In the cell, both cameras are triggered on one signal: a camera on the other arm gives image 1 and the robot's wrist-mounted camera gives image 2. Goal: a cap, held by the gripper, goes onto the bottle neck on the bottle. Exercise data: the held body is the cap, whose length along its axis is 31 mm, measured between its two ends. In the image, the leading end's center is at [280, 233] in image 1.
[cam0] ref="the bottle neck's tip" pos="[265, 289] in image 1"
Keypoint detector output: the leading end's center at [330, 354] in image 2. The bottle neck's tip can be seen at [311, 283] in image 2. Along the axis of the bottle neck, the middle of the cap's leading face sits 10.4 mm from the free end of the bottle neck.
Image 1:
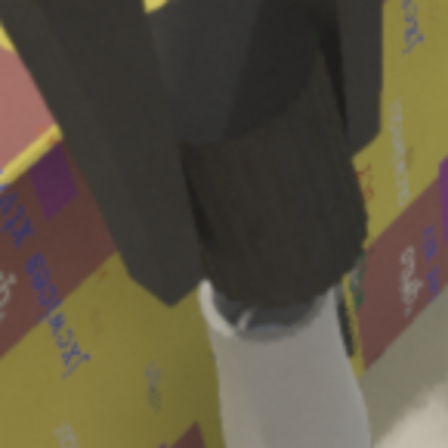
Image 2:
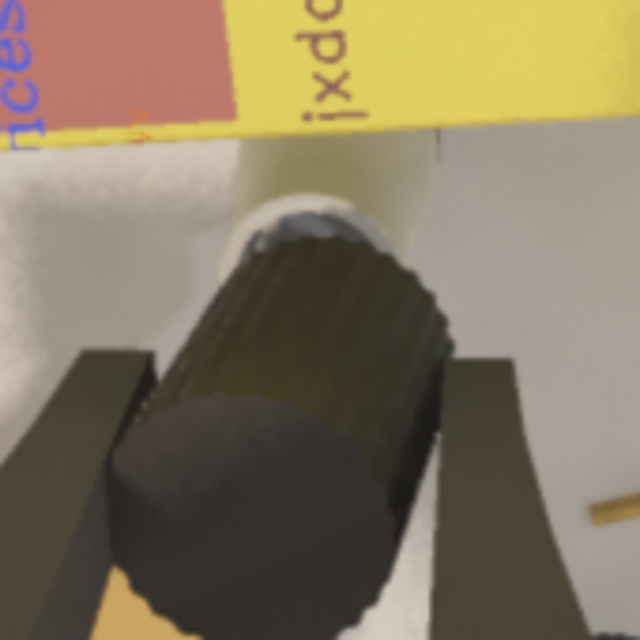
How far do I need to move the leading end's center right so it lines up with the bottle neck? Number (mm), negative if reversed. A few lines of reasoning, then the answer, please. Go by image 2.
Leading end at [330, 354], bottle neck at [311, 283]
Gap along the axis ≈ 10.4 mm
Pushed straight on, it lands at [338, 306]
Its miss has a component of 31.2 px right
Scale that way ≈ 10.7 px/mm
Offset = 31.2 / 10.7 = 2.9 mm
So: -2.9

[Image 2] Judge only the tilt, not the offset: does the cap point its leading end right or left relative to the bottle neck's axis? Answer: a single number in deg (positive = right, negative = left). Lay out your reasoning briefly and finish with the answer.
Leading end at [330, 354]
30 mm back along its center line: [251, 520]
If it were straight, that would be at [299, 525]
The difference has a component of 48.4 px left
At about 13.27 px/mm, that's 48.4 / 13.27 = 3.6 mm
Its tail end leans asin(3.6 / 30) = 7° that way, so its leading end points right
So: +7

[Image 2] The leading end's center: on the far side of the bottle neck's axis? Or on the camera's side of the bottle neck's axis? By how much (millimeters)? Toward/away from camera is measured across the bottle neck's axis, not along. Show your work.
Image 2: leading end at [330, 354], bottle neck at [311, 283]
Image 1: leading end at [280, 233], bottle neck at [265, 289]
Let g be the gap along the axis, d the offset away from image 2's camera, and s the offset to the right in image 2
s ≈ 2.9 mm
In image 2 it looks 5.8 mm out along the axis: 0.41 g + 0.91 d - 0.02 s = 5.8
In image 1 it looks 6.4 mm out along the axis: 0.65 g - 0.7 d + 0.31 s = 6.4
Solving: g = 10.4 mm, d = 1.8 mm
So: 1.8 mm to the far side
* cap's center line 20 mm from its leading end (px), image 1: [241, 129]
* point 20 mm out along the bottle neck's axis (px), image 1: [241, 182]
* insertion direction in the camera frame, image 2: [0.00, -0.46, 0.89]
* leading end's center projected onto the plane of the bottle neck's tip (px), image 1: [291, 286]
